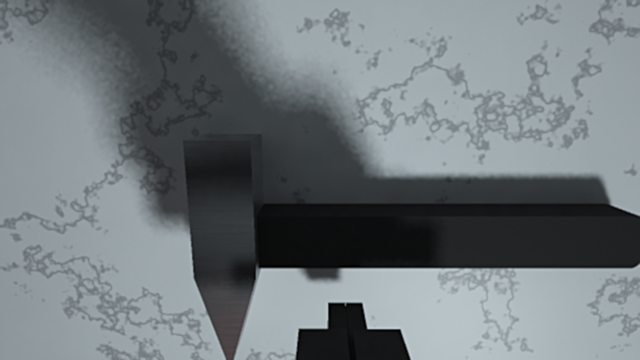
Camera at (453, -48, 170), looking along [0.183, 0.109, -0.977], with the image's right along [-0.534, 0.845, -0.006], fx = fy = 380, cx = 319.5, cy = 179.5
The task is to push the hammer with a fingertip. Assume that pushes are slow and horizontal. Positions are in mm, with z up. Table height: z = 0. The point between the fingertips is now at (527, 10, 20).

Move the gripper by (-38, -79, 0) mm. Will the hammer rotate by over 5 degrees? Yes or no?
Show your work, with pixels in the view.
The push goes from (344, 316) to (229, 147).
In the view, it goes mostly up.
The center of mass is at (251, 230). Projected to the push's height, it's at (247, 236).
The push's line passes right of the center of mass.
Pushing up, right of the center of mass, turns it counterclockwise.
Answer: Yes

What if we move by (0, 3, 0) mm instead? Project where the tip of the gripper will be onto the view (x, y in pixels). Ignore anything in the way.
(350, 319)

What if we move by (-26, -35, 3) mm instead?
(309, 230)
